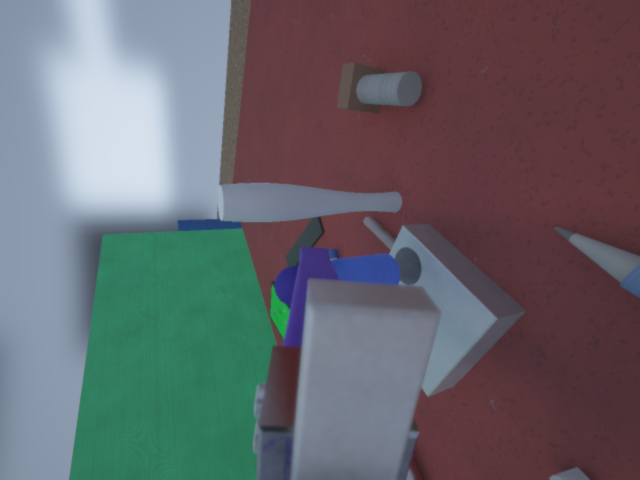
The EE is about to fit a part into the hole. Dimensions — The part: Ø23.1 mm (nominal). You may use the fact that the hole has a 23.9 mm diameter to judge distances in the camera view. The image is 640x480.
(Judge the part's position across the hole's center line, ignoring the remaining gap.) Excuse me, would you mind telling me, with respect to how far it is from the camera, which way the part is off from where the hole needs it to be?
Too far from the camera
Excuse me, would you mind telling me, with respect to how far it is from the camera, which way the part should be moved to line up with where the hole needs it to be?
Nearer the camera
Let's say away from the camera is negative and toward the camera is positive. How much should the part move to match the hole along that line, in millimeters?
+1 mm
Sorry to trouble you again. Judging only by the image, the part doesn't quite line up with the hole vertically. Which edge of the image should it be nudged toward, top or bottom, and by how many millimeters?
Top, 2 mm
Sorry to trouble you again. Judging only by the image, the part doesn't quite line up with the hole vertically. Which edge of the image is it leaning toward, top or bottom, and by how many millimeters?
Bottom, 2 mm
